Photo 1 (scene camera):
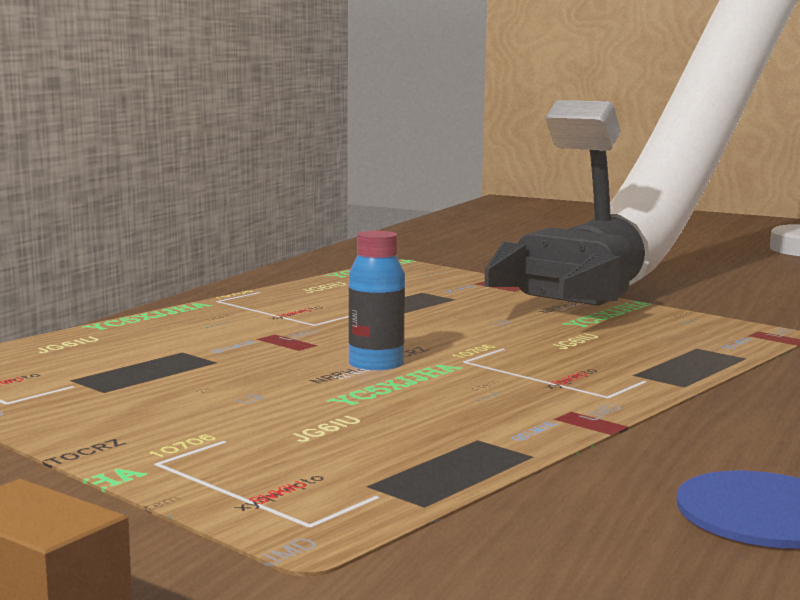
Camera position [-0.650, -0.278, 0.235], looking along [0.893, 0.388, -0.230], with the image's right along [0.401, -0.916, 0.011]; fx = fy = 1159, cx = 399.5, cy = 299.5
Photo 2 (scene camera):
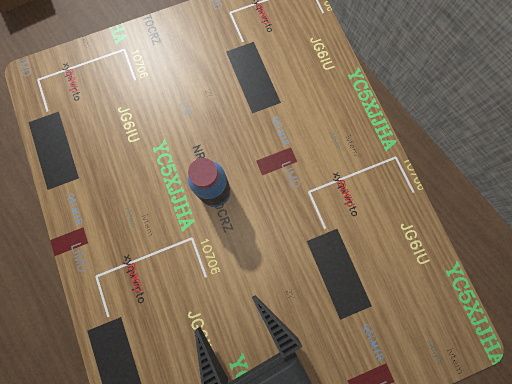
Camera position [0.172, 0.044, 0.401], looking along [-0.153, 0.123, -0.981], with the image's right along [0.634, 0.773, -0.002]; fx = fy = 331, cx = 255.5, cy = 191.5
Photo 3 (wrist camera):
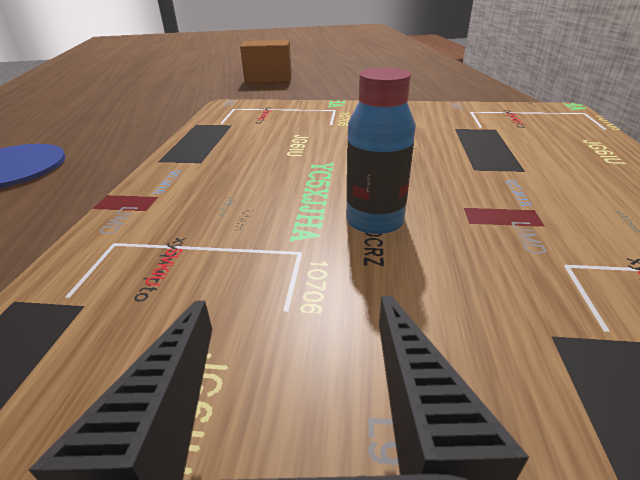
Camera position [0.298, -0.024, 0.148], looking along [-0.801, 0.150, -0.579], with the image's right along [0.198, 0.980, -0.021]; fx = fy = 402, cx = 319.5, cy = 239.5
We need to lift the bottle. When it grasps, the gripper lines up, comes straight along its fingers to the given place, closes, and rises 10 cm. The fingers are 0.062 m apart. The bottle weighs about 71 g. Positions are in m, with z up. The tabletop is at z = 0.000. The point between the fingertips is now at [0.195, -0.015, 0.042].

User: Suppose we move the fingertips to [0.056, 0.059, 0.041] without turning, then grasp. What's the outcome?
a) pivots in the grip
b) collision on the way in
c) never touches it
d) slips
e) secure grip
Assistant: e

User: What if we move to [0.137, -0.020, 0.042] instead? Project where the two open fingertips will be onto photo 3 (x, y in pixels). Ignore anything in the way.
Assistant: [200, 229] and [330, 226]

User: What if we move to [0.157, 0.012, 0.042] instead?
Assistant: [272, 245] and [410, 242]
